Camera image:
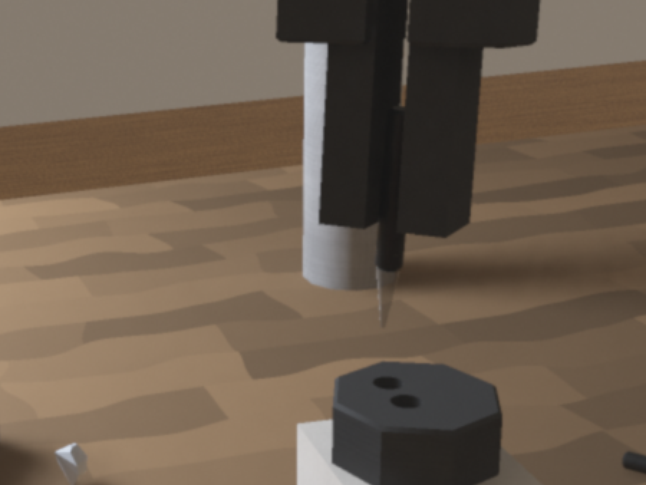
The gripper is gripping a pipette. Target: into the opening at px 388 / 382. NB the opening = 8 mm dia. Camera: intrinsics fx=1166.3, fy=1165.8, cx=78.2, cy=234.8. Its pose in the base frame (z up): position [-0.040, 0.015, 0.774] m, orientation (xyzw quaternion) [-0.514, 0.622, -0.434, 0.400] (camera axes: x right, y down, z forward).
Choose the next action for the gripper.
Swing the pipette's rear end 3° to the left, pivoting on its tip. Move the pipette 1.7 mm to the right and 6.6 mm away from the viewer. Then guide it straight in.
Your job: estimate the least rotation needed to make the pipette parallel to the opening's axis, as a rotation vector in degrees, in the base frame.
[-3, 2, 0]
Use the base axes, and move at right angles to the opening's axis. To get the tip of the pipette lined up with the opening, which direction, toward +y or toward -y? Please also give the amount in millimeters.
4.2 mm -y
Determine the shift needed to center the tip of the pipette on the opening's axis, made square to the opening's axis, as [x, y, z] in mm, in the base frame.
[5.4, -4.2, 0.0]
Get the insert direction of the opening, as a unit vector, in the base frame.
[0.00, 0.00, -1.00]
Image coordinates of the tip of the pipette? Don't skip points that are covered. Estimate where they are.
(382, 326)
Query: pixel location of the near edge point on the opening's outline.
(387, 389)
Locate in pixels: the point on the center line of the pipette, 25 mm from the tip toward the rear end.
(391, 233)
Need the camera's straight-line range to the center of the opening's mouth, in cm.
31.9 cm
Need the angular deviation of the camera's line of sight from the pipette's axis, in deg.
67
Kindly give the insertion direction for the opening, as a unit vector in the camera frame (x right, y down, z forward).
[0.05, 0.95, 0.30]
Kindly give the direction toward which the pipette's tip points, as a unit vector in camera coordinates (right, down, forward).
[0.00, 0.94, 0.33]
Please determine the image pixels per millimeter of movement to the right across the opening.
3.9
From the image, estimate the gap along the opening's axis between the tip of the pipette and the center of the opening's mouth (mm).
18.5
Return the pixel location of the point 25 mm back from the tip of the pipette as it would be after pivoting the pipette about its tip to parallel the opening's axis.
(385, 232)
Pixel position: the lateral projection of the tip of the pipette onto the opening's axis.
(390, 317)
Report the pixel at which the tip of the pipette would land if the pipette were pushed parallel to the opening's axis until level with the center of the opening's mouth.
(380, 393)
